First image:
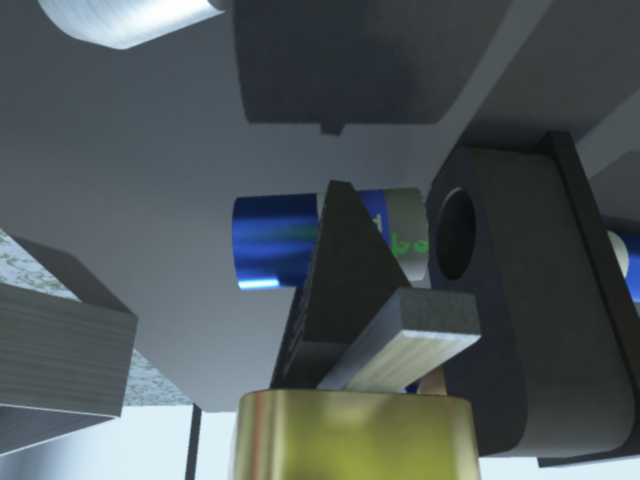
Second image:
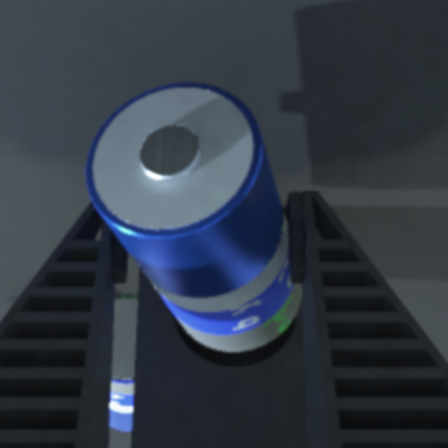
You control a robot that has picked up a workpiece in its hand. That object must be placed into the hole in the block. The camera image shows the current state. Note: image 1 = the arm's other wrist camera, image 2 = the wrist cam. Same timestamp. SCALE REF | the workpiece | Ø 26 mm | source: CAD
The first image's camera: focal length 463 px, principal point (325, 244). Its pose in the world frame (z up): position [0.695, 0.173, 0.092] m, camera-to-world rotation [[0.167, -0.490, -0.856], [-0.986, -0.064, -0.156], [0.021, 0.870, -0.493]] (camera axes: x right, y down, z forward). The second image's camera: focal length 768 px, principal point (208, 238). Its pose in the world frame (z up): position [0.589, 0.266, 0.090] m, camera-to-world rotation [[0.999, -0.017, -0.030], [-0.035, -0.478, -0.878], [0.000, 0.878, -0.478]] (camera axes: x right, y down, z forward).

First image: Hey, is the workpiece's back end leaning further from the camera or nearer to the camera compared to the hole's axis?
further
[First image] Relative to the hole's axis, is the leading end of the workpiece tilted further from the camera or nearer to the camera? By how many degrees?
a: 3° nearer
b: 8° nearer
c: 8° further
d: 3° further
b
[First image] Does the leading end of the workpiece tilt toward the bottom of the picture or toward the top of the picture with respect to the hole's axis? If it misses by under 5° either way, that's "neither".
up
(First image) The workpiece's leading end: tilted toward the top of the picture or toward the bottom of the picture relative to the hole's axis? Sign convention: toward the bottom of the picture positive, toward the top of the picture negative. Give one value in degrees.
-7
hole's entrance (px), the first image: (453, 234)
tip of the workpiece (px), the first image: (418, 233)
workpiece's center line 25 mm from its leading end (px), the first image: (329, 238)
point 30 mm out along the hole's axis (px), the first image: (351, 227)
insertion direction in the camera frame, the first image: [0.99, 0.06, 0.16]
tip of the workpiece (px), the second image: (237, 289)
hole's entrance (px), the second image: (235, 307)
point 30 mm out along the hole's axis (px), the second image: (234, 239)
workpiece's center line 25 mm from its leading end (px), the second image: (210, 233)
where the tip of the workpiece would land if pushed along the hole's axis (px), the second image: (237, 310)
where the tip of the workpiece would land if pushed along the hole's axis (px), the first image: (454, 236)
